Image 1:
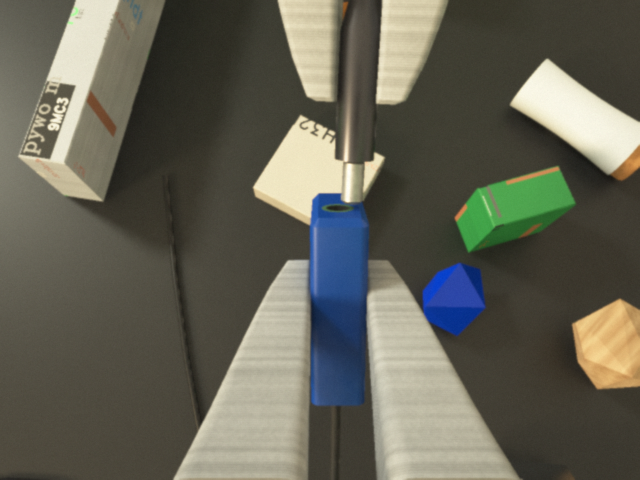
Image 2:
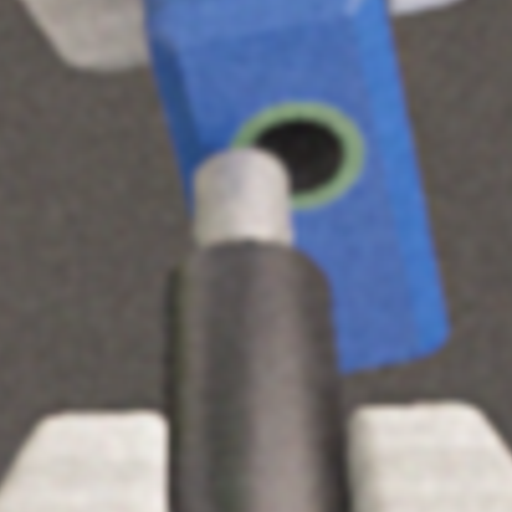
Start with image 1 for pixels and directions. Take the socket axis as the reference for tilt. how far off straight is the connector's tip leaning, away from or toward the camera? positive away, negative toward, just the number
-2°

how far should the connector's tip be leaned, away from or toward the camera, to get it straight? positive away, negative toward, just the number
+2°

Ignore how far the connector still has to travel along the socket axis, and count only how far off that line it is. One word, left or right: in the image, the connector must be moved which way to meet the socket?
left

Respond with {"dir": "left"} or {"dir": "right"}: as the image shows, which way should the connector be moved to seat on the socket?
{"dir": "left"}

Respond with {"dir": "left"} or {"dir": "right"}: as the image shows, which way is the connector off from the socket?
{"dir": "right"}

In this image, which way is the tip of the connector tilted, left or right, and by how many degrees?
Left, 2 degrees

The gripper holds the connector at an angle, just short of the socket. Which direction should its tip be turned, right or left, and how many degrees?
Right, 2 degrees
